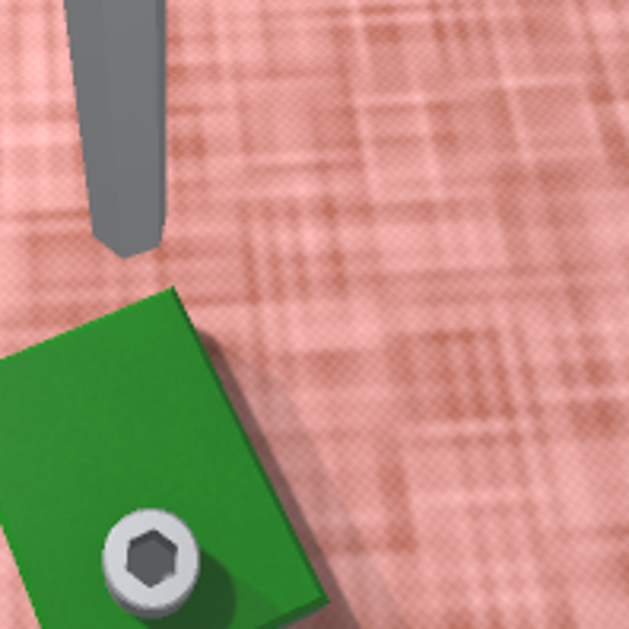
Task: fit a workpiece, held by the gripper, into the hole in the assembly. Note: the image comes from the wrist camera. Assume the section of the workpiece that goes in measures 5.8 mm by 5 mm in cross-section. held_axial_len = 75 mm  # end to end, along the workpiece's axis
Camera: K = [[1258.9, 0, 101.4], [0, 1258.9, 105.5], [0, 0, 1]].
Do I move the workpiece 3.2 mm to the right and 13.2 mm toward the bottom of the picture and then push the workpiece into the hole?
Not yet. Swing the workpiece's back end 2° to the right, pivoting on its tip. Roll it 5° anticlockwise, as seen from its back end. Then make that move, and slide it straight in.
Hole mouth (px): (151,557)
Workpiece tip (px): (130,225)
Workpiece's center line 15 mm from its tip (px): (123,126)
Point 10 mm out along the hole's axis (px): (154,542)
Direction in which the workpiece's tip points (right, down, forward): [0.05, 0.51, 0.86]

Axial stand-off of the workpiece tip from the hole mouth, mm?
Hard to tell when looking along the axis: about 55 to 71 mm. A side view would settle it.
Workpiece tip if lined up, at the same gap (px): (177,401)
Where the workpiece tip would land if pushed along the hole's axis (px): (123,443)
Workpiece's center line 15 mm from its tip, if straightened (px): (132,132)
